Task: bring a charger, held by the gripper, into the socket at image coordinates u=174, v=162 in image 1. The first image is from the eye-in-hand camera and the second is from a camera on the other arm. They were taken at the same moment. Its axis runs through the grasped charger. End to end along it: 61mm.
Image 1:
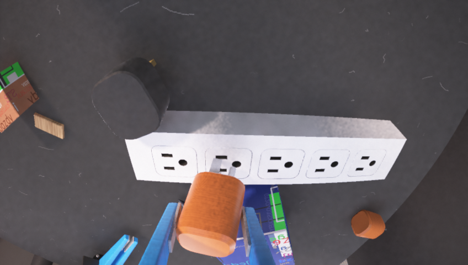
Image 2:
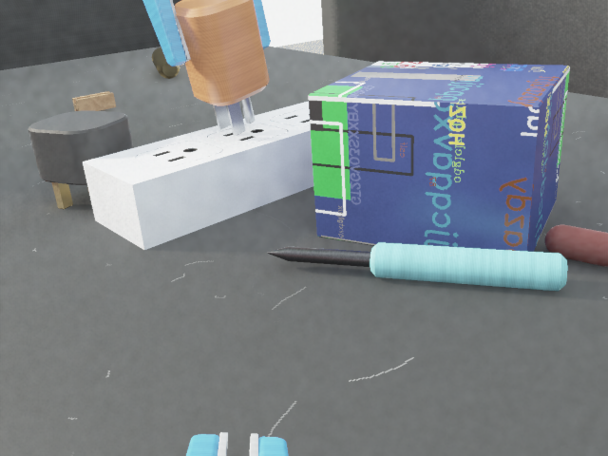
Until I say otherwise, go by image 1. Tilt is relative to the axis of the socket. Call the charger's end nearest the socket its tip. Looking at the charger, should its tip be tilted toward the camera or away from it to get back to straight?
away
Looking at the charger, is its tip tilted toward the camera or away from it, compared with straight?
toward
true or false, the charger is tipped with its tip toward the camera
true
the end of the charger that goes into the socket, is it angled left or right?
right
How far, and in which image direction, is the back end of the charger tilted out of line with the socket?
9.9° to the left
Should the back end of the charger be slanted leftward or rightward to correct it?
It should be slanted rightward.
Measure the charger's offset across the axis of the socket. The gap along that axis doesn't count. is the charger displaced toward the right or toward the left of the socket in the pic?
toward the right
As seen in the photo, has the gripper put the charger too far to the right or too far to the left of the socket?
It has put it too far to the right.
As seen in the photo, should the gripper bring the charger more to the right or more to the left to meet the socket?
It should bring it more to the left.
